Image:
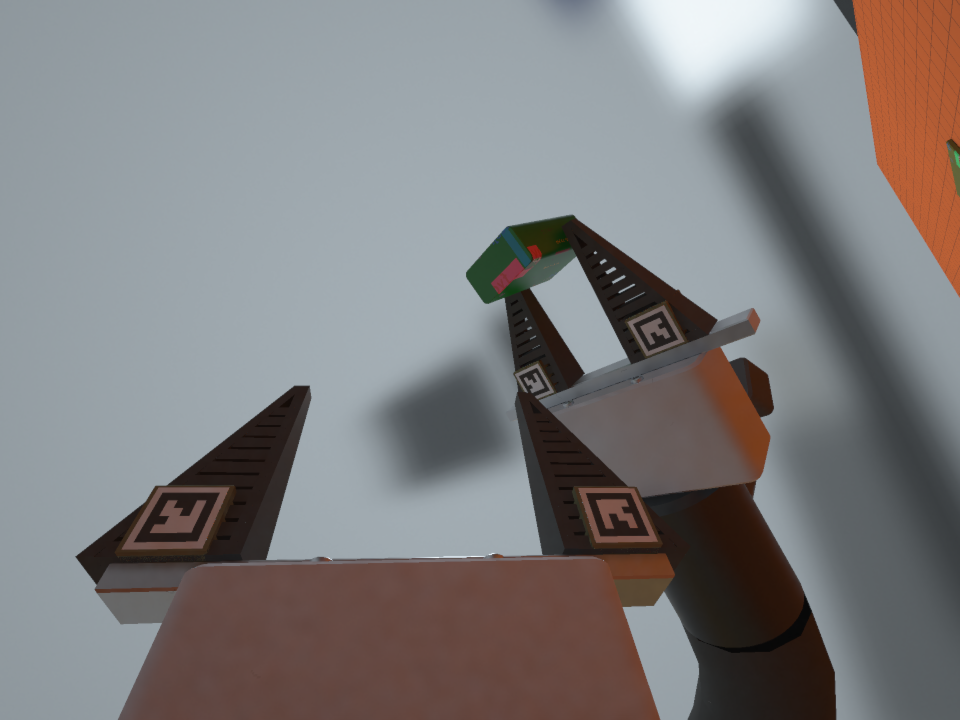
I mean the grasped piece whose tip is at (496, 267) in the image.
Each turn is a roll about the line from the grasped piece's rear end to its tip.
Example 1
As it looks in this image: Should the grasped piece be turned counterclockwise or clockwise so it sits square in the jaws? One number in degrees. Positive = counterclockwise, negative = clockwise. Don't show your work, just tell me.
-9

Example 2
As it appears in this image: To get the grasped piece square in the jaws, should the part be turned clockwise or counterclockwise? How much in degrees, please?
clockwise, 9 degrees
